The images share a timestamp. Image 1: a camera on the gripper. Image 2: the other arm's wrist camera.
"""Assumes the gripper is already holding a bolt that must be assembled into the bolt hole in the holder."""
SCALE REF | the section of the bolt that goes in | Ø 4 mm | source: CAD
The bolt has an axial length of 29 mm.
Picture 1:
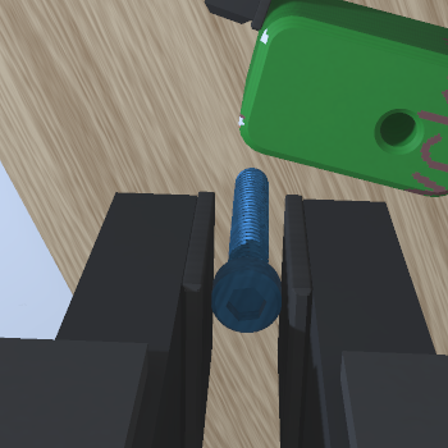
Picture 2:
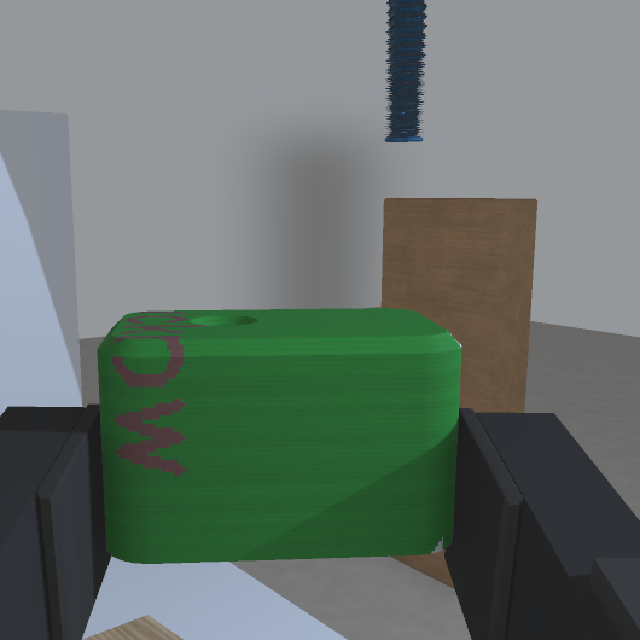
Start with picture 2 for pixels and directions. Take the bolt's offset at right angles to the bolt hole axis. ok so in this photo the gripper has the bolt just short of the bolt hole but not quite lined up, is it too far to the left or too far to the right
too far to the right
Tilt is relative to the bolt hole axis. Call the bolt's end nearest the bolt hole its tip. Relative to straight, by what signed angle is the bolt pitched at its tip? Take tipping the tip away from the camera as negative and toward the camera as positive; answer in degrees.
-2.6°
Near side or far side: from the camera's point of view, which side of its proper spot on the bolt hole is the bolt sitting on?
Far side
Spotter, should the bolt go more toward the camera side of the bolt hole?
Yes
